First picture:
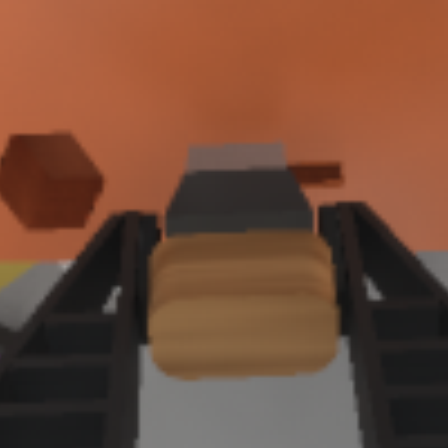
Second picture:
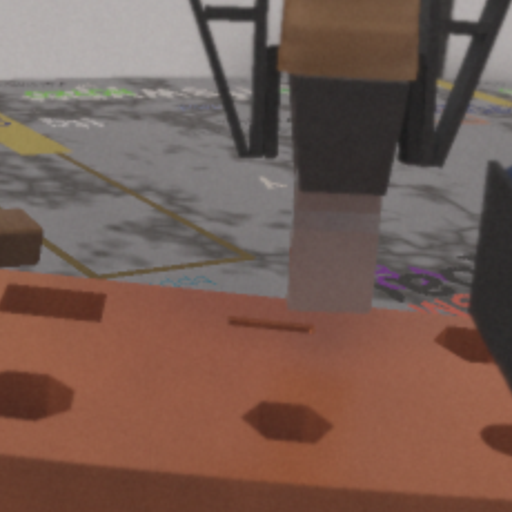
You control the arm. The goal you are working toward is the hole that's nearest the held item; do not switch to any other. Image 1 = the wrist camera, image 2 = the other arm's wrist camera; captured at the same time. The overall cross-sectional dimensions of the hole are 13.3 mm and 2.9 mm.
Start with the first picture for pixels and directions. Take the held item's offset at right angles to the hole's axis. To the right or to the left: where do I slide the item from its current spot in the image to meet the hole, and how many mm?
To the right, 8.3 mm
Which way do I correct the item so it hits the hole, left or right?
right
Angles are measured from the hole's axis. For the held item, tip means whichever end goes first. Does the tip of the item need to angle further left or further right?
Further right
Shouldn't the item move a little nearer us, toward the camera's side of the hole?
No
